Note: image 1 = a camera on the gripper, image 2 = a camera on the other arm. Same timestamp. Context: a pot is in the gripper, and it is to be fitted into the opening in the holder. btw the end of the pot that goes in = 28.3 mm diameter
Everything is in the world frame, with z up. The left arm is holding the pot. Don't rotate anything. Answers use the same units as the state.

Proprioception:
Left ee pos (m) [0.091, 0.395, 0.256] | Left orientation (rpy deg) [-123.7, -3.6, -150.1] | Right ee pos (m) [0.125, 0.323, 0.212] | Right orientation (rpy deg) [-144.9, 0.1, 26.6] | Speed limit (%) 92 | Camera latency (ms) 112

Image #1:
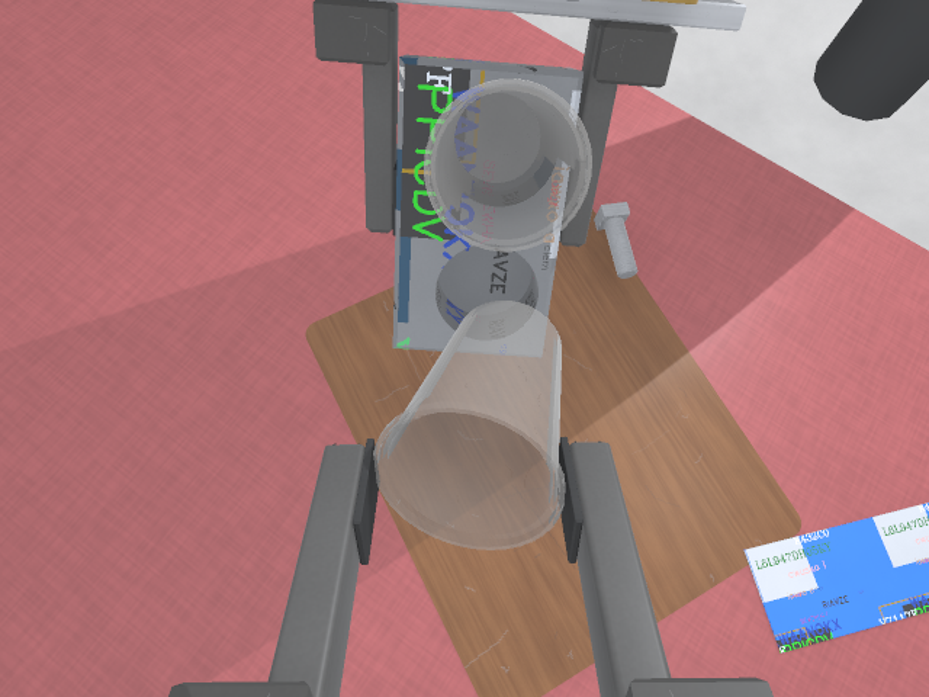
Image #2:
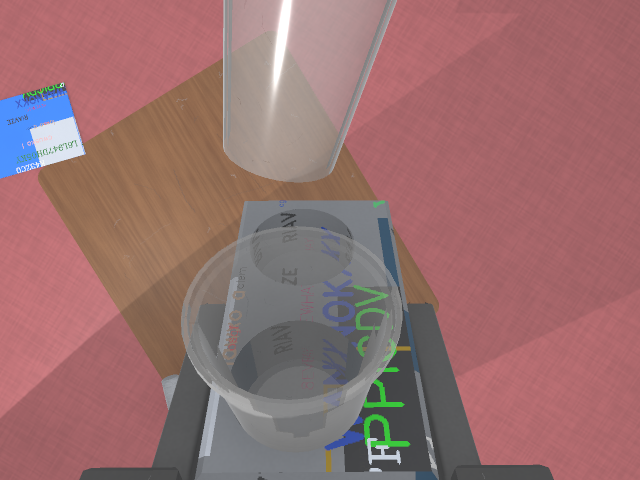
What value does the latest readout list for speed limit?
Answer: 92%

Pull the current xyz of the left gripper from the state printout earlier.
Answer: [0.091, 0.395, 0.256]

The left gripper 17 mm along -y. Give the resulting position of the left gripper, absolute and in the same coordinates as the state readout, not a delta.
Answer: [0.091, 0.378, 0.256]
